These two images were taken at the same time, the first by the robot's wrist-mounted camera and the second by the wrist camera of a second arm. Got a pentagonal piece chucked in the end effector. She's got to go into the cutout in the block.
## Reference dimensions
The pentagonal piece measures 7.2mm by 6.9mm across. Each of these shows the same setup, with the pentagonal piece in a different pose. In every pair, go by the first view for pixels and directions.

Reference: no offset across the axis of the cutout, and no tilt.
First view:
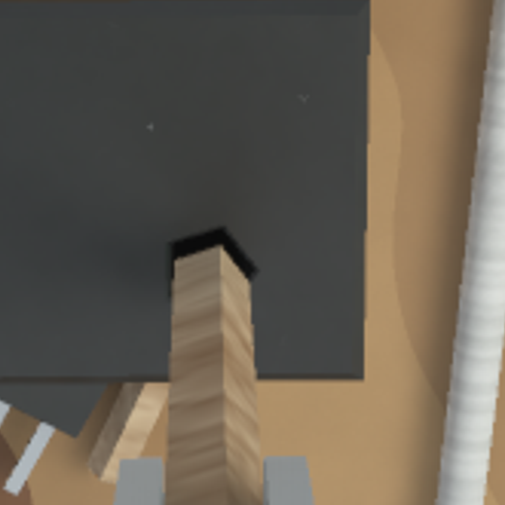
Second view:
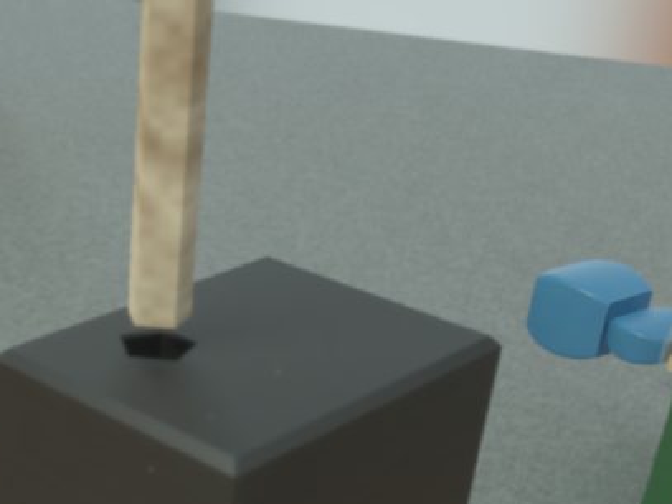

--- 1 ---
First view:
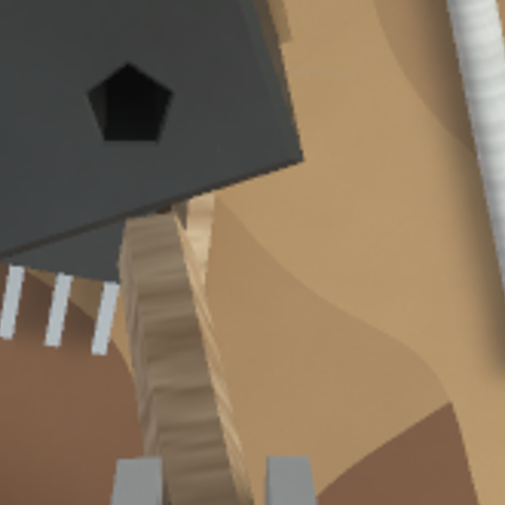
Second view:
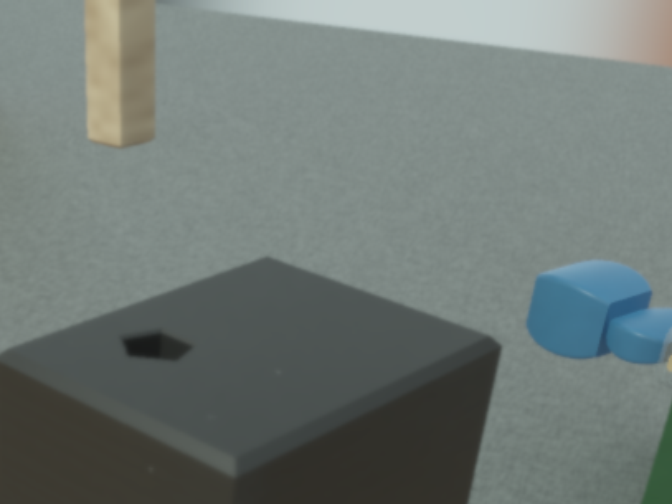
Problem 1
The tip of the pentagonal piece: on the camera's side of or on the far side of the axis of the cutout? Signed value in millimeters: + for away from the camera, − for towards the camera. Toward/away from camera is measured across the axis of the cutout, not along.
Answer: +6.1

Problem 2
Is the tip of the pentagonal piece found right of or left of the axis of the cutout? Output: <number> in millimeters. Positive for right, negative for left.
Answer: +2.5

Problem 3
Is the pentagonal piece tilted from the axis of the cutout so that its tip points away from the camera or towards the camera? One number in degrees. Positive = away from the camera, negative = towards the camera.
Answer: +1
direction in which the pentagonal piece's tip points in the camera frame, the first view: [-0.10, -0.44, 0.89]
